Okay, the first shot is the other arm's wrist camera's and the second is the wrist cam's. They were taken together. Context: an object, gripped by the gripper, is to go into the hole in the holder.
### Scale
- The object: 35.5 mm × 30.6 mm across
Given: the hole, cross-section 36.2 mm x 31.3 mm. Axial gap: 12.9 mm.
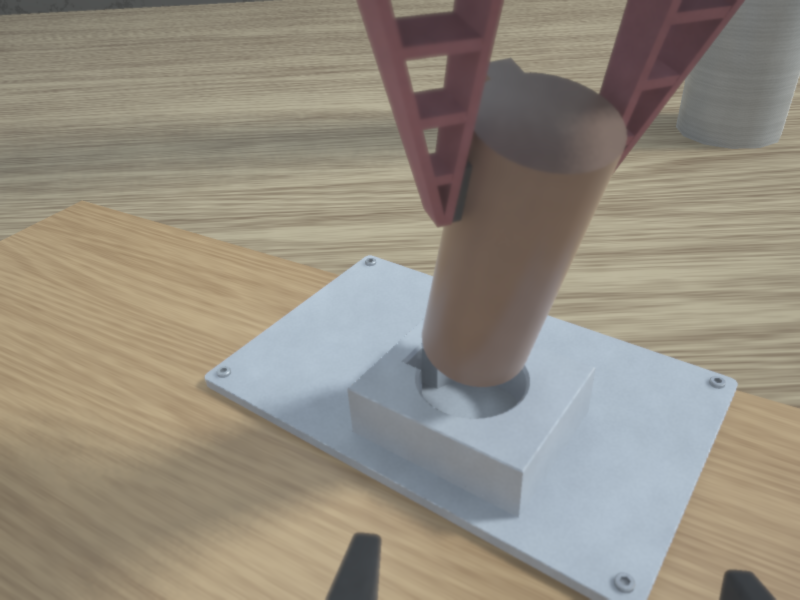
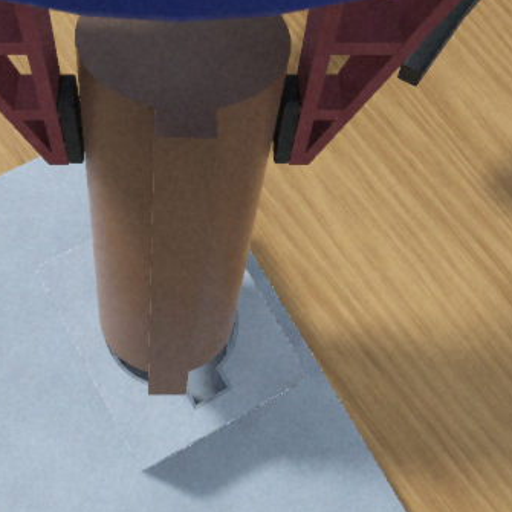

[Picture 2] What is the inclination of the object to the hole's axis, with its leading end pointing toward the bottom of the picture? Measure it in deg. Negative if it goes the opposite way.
19
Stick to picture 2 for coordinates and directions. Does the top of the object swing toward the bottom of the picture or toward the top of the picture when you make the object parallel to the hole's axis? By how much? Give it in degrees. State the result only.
Down, 19°
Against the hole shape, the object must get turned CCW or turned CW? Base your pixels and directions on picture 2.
CCW
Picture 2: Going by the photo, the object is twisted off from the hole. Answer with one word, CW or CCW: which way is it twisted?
CW
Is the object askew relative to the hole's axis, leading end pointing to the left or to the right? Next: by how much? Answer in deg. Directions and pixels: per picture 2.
0°
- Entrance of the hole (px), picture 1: (472, 377)
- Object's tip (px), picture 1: (475, 339)
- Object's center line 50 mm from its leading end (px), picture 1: (516, 213)
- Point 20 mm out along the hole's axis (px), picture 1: (473, 322)
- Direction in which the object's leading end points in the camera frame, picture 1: [-0.09, 0.60, 0.79]
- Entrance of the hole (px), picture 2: (171, 321)
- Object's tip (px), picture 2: (166, 313)
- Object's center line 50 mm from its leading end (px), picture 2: (175, 159)
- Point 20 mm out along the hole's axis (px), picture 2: (174, 302)
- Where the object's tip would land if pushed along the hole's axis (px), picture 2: (165, 325)
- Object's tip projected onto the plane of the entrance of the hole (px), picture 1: (474, 373)
